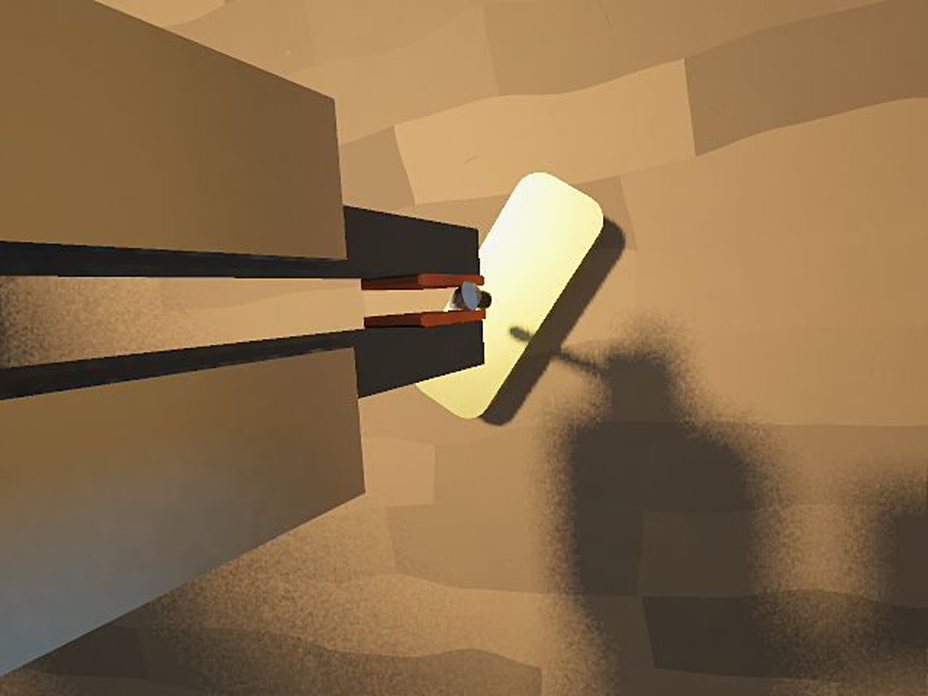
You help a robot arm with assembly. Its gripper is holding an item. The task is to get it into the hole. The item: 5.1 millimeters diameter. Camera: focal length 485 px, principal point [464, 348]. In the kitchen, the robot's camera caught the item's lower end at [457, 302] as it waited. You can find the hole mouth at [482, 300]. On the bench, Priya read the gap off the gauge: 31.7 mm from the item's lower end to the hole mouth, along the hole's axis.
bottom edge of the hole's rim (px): [482, 309]
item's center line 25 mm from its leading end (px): [460, 300]
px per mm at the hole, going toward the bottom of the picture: 2.8
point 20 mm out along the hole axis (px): [468, 300]
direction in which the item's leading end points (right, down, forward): [-0.05, -0.07, 1.00]
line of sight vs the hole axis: 13°
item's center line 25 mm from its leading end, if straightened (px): [428, 303]
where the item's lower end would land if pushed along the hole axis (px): [481, 301]
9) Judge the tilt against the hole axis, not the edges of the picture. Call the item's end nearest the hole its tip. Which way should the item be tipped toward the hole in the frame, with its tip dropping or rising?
rising
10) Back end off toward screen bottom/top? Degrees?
Toward screen top, 2°
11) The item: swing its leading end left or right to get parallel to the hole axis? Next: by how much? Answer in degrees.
18° right
